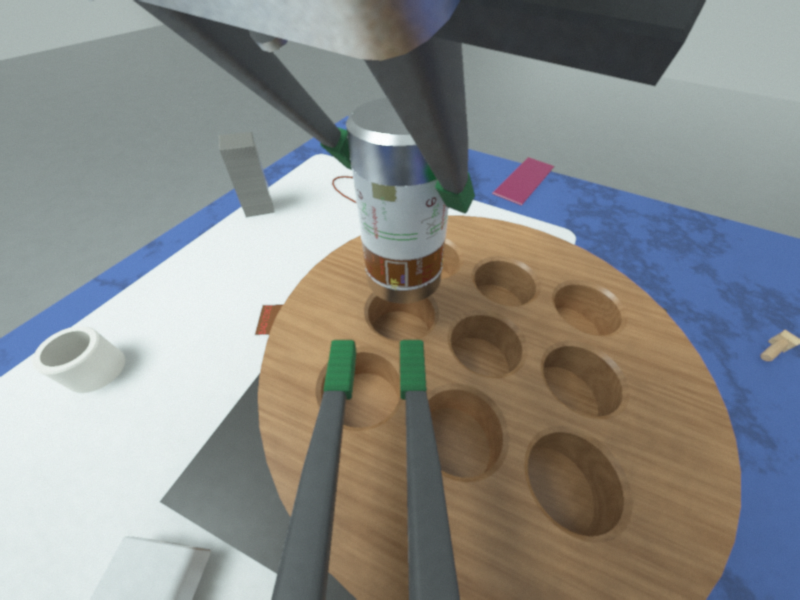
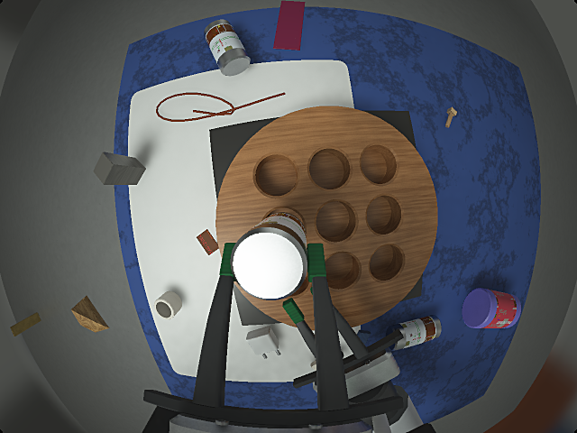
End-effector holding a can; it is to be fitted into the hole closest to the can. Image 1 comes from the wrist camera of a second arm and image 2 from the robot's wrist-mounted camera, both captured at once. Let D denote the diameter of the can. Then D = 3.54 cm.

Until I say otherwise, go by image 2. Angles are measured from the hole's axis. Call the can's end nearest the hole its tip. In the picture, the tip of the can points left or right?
right

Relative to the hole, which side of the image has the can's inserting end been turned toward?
Right

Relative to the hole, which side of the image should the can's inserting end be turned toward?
Left
